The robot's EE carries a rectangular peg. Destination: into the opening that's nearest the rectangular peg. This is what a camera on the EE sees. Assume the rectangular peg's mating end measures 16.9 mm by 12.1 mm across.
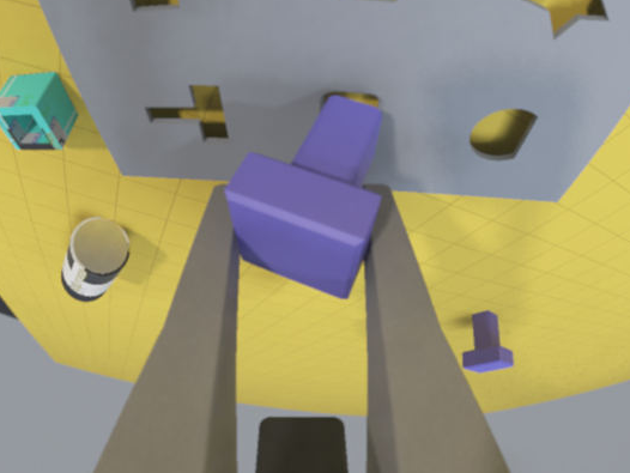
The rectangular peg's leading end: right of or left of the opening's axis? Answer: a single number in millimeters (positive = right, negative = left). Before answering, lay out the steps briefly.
Tip at [351, 129], opening at [349, 122]
Gap along the axis ≈ 6.2 mm
Pushed straight in, it lands at [351, 109]
Its miss has a component of 2.2 px right
Scale that way ≈ 4.3 px/mm
Offset = 2.2 / 4.3 = 0.5 mm
=> 0.5

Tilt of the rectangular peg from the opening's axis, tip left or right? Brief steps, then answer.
Tip at [351, 129]
30 mm back along its center line: [297, 239]
If it were straight, that would be at [350, 253]
The difference has a component of 53.3 px left
At about 5.55 px/mm, that's 53.3 / 5.55 = 9.6 mm
Its rear end leans asin(9.6 / 30) = 19° that way, so its tip points right
=> Right

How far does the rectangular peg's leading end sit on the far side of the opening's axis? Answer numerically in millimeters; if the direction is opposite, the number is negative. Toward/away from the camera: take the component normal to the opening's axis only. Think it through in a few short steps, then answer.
Tip at [351, 129], opening at [349, 122]
Gap along the axis ≈ 6.2 mm
Pushed straight in, it lands at [351, 109]
Its miss has a component of 12.6 px toward the camera
Scale that way ≈ 3.0 px/mm
Offset = 12.6 / 3.0 = 4.2 mm
=> -4.2

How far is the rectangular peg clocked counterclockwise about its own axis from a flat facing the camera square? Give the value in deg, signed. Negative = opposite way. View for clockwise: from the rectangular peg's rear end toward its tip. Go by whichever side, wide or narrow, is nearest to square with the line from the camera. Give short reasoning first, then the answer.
Across its tip, its midline runs from [326, 121] to [377, 137]
Square to the camera, that would run from [327, 117] to [376, 141]
So it's rolled about 13° counterclockwise
=> 13

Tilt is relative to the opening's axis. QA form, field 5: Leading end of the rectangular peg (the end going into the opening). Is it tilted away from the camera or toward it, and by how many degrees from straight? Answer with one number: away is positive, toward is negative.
4°

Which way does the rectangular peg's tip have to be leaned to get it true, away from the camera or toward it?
Toward

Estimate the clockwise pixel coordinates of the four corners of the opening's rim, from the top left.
[324, 93], [380, 97], [371, 147], [321, 144]

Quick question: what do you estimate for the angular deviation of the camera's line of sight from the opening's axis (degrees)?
46°
